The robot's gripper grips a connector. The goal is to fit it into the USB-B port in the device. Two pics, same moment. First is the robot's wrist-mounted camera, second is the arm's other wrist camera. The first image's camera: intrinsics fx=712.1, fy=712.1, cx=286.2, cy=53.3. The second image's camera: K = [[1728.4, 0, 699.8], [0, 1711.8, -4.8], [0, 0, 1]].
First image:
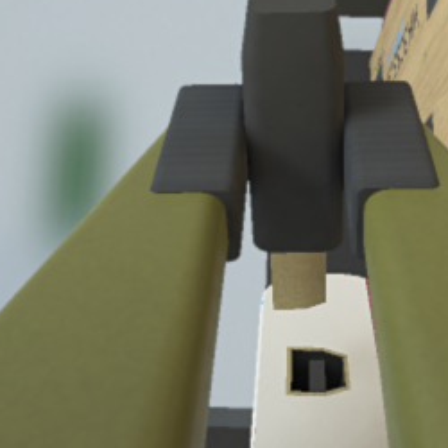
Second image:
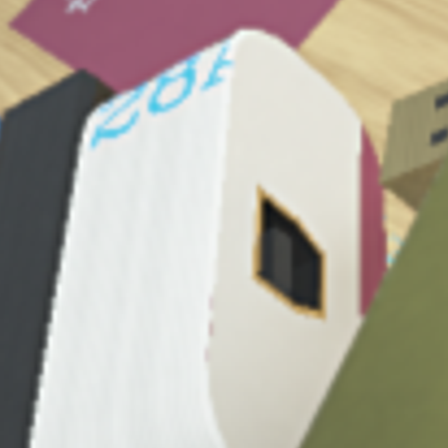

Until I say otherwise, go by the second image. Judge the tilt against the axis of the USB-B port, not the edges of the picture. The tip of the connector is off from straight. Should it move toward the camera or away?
toward
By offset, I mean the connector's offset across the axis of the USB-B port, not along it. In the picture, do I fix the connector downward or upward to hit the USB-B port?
Fix it downward in the picture.
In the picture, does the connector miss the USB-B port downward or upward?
It misses upward in the picture.
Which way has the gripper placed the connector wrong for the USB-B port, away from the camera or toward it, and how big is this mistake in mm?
Toward the camera, 2.2 mm.
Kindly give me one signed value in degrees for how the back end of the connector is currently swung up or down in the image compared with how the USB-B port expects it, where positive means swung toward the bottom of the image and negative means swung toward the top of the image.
+4.0°
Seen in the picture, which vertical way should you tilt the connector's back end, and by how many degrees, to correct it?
Up, 4.0°
